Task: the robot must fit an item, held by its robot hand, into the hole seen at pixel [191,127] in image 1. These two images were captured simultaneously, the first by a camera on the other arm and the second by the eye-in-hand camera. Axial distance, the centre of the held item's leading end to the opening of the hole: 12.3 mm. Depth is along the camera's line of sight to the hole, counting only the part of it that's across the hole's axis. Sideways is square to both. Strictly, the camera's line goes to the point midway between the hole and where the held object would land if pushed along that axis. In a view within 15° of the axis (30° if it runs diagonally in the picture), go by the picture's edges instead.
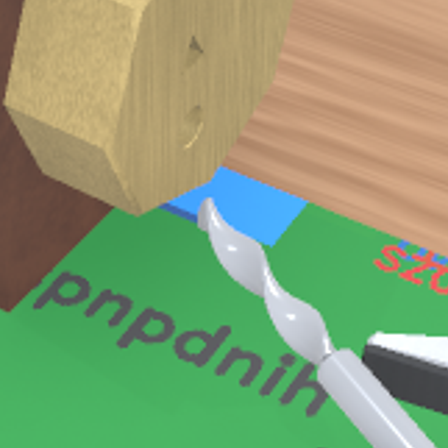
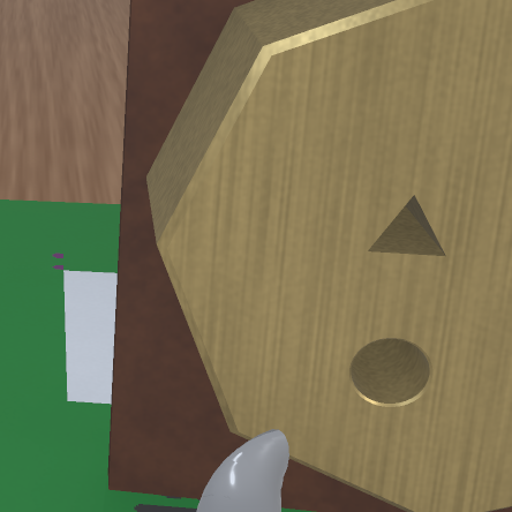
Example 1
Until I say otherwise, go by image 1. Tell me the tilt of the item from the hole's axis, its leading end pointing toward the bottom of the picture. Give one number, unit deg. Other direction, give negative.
-19
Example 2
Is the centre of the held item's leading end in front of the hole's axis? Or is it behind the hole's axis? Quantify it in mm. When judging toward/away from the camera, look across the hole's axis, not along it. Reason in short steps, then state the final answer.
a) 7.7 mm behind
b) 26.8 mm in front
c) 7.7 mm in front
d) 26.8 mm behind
Image 1: leading end at (205, 213), hole at (191, 127)
Image 2: leading end at (271, 459), hole at (390, 372)
Let g be the gap along the axis, d the offset away from image 1's camera, and s the offset downward in image 1
s ≈ 12.9 mm
In image 1 it looks 8.2 mm out along the axis: 0.91 g + 0.41 d - 0.01 s = 8.2
In image 2 it looks 3.5 mm out along the axis: 0.57 g + 0.8 d + 0.19 s = 3.5
Solving: g = 12.6 mm, d = -7.7 mm
=> c
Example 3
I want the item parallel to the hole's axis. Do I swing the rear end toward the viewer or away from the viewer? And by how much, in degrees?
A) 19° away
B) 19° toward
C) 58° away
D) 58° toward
A
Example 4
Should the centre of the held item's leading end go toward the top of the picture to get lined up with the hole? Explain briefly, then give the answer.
Leading end at (205, 213), hole at (191, 127)
Gap along the axis ≈ 12.3 mm
Pushed straight in, it lands at (146, 186)
Its miss has a component of 72.3 px toward the bottom of the picture
Scale that way ≈ 5.62 px/mm
Offset = 72.3 / 5.62 = 12.9 mm
=> Yes
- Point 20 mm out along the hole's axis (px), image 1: (286, 168)
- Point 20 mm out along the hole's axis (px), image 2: (457, 497)
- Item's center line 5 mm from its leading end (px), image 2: (255, 486)
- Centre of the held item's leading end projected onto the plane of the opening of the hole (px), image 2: (251, 388)
